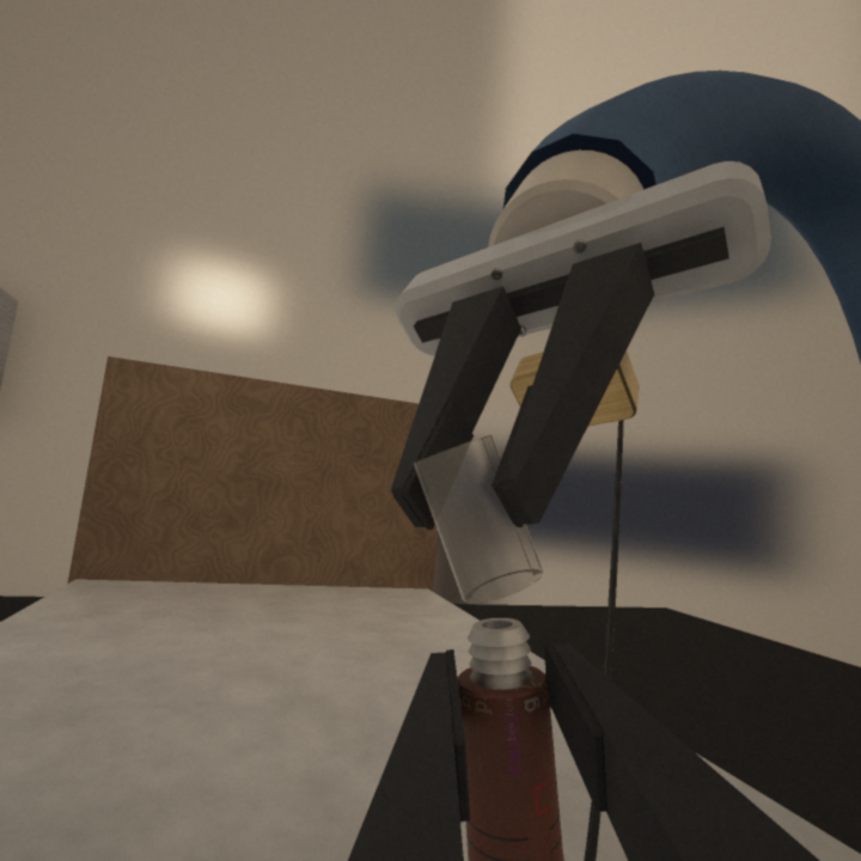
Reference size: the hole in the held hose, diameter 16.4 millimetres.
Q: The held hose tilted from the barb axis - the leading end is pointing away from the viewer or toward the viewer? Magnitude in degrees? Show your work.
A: If it were straight, the held hose would be seen about 79° from end-on
It's seen about 76° from end-on
Its back end leans 79 - 76 = 3° toward the viewer, so its leading end points away from the viewer
Final answer: away, 3°

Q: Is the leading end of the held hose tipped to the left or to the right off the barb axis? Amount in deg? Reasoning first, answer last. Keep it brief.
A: Leading end at [503, 585]
30 mm back along its center line: [461, 473]
If it were straight, that would be at [493, 466]
The difference has a component of 32.1 px to the left
At about 3.89 px/mm, that's 32.1 / 3.89 = 8.3 mm
Its back end leans asin(8.3 / 30) = 16° that way, so its leading end points to the right
Final answer: right, 16°

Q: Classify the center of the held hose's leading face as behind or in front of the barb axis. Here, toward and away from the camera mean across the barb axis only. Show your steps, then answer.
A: Leading end at [503, 585], barb at [497, 624]
Gap along the axis ≈ 10.7 mm
Pushed straight on, it lands at [506, 629]
Its miss has a component of 5.0 px toward the viewer
Scale that way ≈ 1.12 px/mm
Offset = 5.0 / 1.12 = 4.5 mm
Final answer: in front

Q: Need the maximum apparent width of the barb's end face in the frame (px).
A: 48 px

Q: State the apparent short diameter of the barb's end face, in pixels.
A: 14 px

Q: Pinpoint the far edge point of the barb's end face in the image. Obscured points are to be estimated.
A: [496, 618]

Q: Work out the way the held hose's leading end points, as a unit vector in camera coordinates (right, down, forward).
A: [0.34, 0.94, -0.07]

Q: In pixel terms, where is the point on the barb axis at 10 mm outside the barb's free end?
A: [494, 585]

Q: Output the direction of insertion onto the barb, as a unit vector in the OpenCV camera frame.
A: [0.07, 0.99, -0.11]
